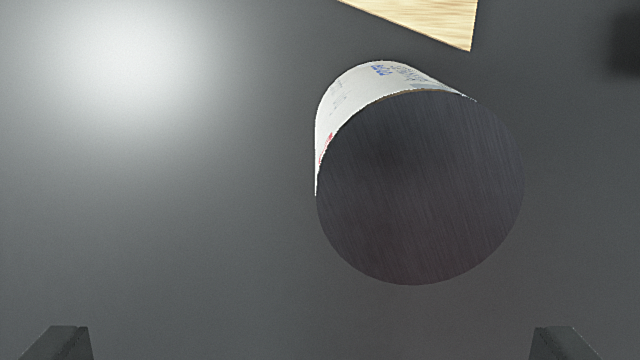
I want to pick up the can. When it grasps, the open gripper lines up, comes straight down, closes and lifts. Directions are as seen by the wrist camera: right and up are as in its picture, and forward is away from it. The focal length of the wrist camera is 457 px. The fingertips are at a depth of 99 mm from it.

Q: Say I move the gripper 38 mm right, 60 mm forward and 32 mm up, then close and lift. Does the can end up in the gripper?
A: No
